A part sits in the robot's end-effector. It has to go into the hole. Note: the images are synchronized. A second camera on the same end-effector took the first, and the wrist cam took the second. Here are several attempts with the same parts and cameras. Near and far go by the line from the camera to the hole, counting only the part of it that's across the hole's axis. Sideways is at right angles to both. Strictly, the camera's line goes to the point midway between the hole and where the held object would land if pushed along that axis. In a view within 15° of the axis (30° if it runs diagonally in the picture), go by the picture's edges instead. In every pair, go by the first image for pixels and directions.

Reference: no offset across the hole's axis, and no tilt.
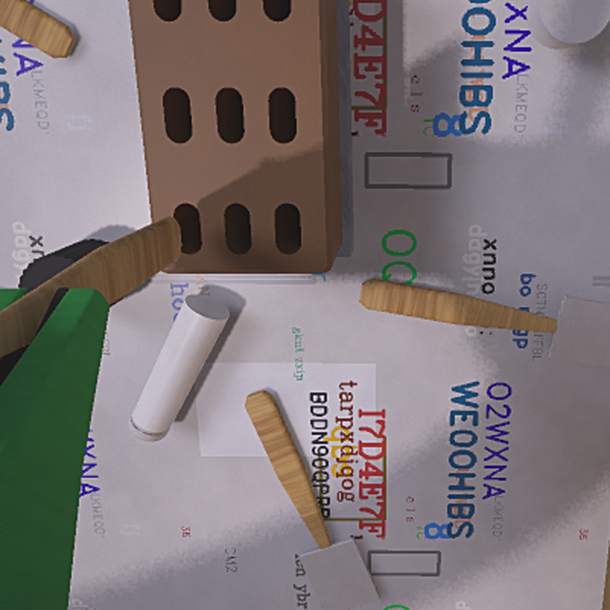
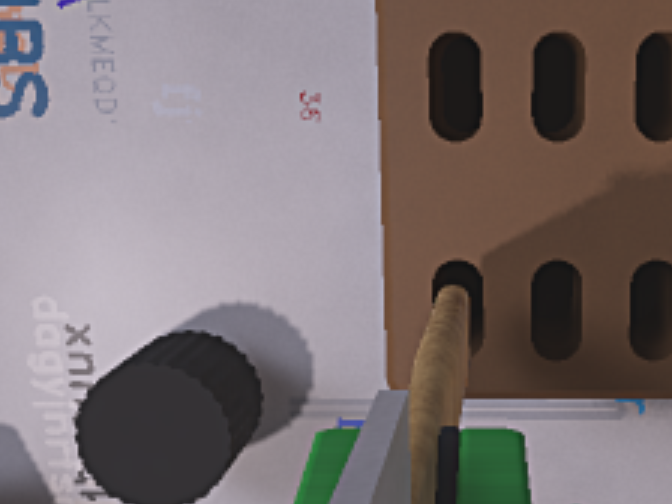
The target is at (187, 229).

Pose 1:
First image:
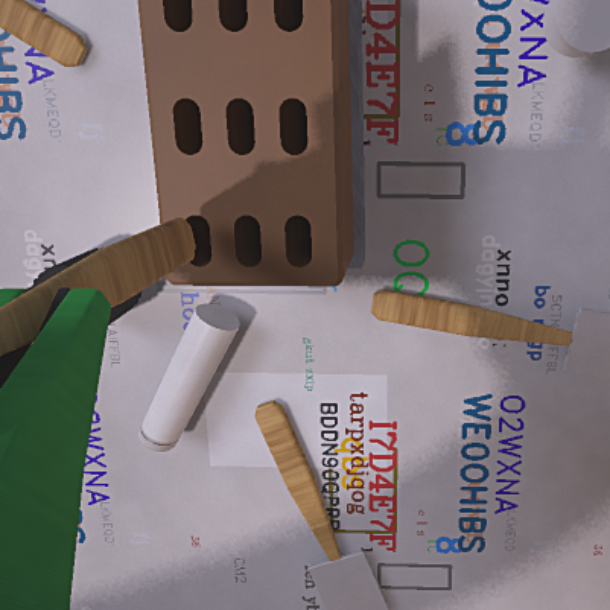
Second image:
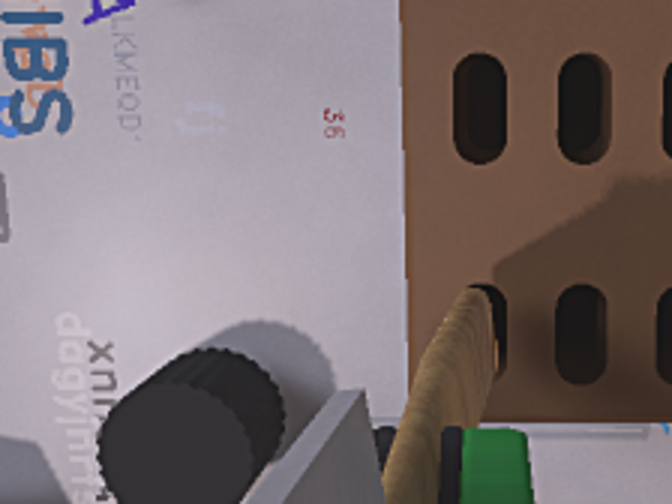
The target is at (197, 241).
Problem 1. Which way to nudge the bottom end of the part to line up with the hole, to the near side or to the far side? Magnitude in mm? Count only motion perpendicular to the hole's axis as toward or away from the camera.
2 mm to the far side

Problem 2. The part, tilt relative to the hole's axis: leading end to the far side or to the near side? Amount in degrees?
2° to the near side

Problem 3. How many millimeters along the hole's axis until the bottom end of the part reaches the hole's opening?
8 mm

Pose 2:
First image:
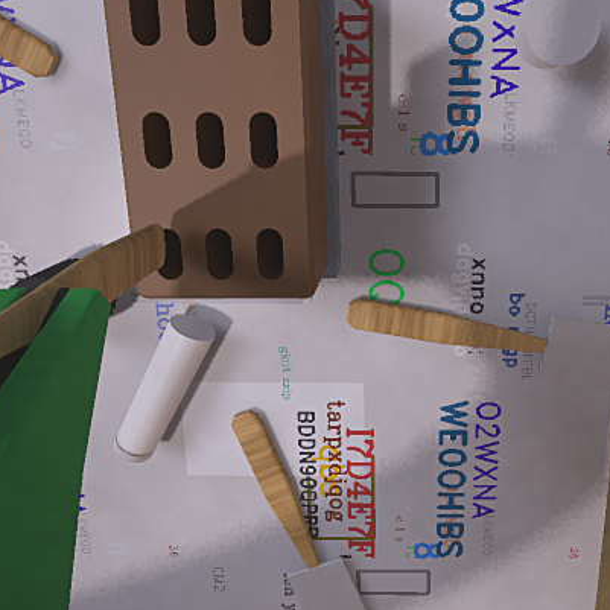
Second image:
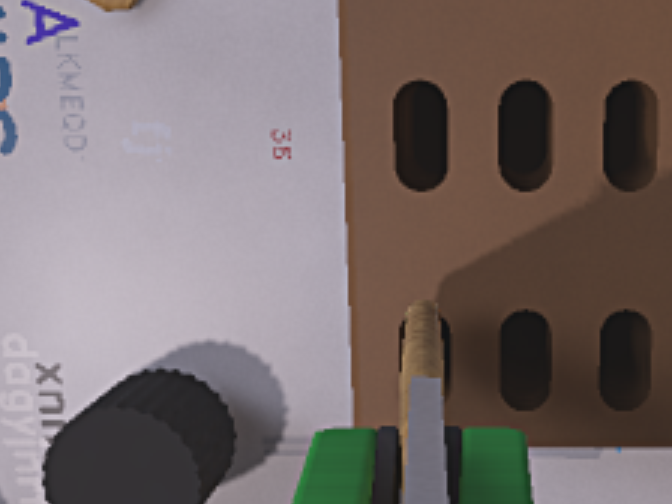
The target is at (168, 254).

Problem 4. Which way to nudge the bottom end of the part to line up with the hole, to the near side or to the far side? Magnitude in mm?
3 mm to the far side

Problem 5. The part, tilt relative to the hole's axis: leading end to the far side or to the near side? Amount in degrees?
5° to the far side

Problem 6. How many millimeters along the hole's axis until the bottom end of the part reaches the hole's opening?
6 mm

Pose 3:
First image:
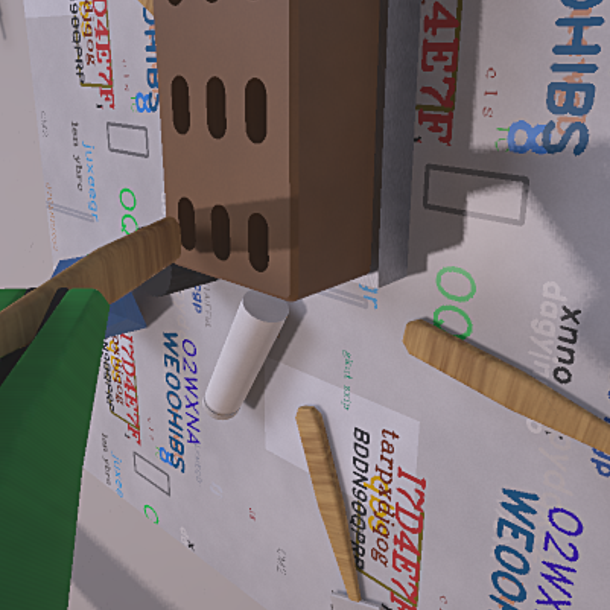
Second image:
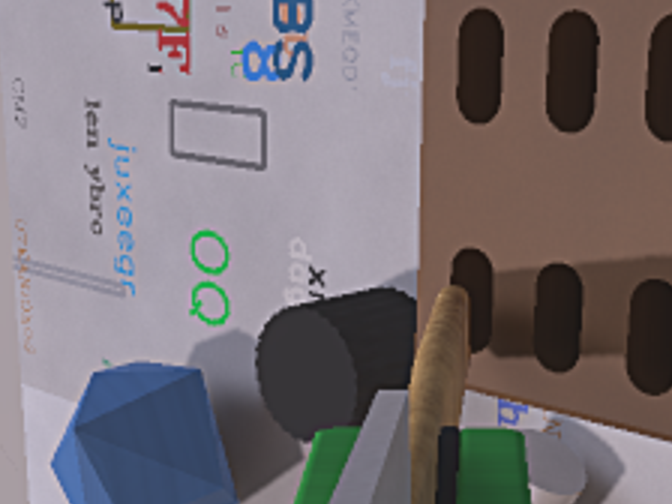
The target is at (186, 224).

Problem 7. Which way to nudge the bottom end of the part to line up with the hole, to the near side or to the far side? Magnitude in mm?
1 mm to the near side

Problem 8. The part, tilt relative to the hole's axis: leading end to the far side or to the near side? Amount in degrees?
34° to the far side

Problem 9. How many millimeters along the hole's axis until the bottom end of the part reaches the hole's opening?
4 mm

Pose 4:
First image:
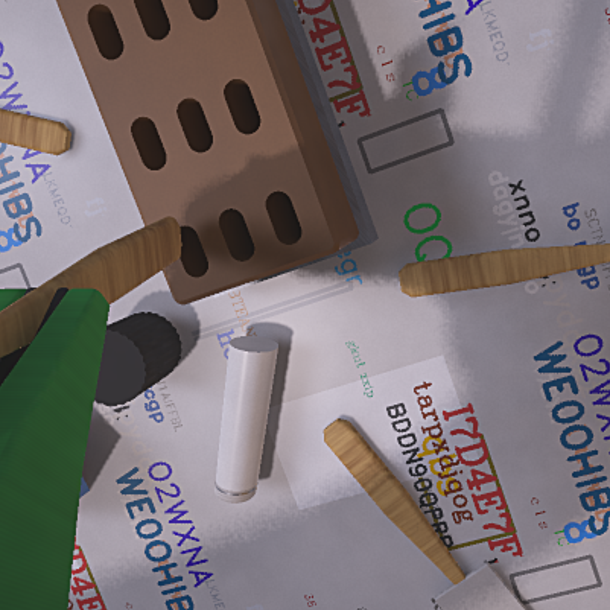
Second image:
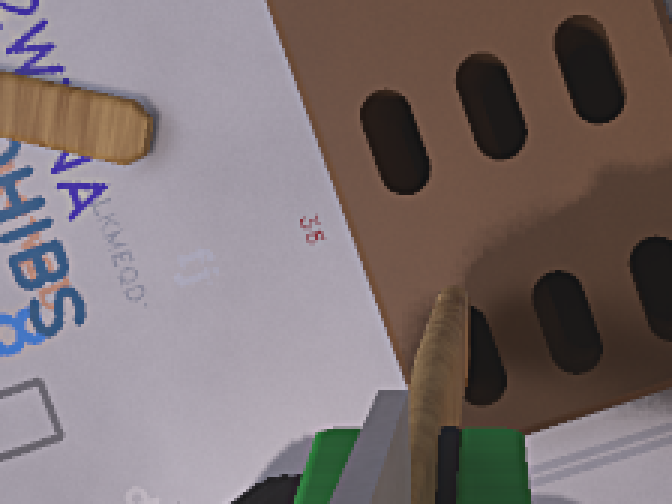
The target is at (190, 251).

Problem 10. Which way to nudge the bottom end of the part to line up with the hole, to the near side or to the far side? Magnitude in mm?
1 mm to the near side

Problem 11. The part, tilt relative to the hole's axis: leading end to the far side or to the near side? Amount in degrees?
4° to the far side

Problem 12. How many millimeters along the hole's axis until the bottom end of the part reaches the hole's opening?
6 mm
